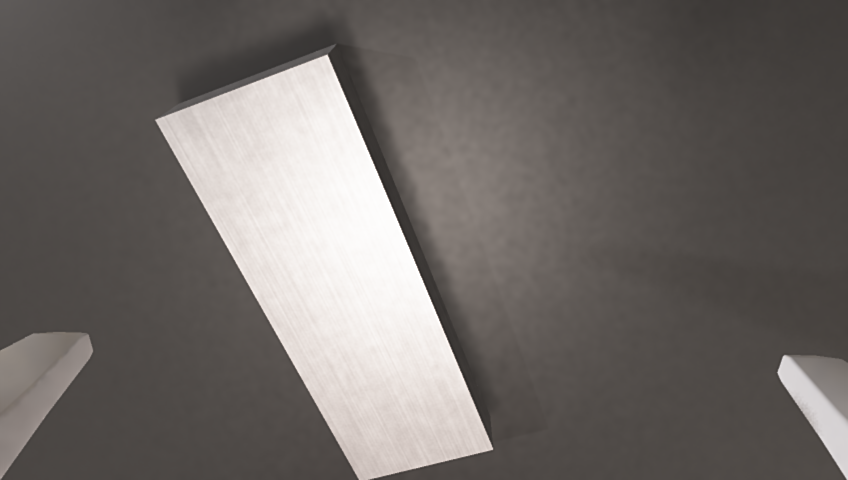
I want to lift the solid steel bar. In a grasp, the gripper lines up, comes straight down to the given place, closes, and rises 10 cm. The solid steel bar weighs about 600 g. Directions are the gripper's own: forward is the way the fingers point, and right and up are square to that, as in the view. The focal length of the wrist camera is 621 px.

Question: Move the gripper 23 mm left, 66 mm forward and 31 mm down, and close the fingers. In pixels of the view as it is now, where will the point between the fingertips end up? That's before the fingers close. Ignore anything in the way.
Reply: [349, 293]

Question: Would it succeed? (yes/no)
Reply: yes

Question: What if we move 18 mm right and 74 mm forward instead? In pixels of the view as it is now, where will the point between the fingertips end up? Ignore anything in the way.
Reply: [505, 182]

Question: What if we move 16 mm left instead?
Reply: [332, 350]

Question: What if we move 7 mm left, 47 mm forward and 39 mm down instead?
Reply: [403, 361]

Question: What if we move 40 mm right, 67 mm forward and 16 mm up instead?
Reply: [602, 135]

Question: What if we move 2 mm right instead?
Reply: [445, 354]

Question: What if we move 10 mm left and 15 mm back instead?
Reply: [357, 417]

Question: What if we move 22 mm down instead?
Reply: [429, 457]
